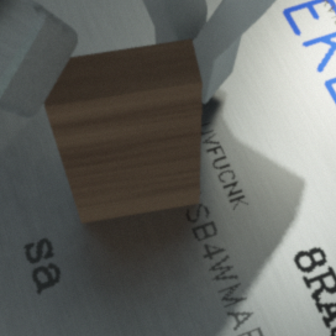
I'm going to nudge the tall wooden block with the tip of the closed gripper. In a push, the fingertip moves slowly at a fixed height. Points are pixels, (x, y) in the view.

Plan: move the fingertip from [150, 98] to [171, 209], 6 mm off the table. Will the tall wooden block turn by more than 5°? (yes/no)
yes
